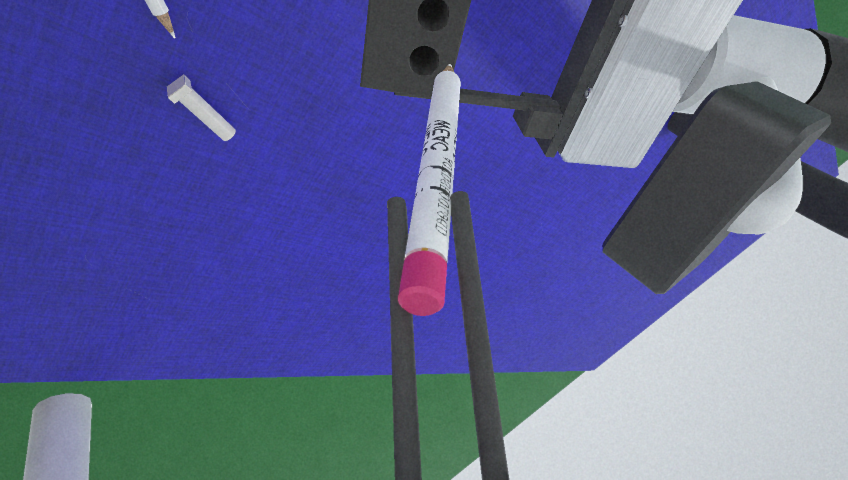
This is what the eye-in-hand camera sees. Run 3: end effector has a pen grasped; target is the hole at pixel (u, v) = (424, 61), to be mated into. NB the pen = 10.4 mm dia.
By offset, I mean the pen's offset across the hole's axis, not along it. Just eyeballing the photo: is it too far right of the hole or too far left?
It's too far right.
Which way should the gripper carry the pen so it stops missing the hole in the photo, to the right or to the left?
It should carry it to the left.
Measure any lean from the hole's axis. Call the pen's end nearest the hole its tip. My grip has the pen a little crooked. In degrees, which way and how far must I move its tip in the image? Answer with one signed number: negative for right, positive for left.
8°
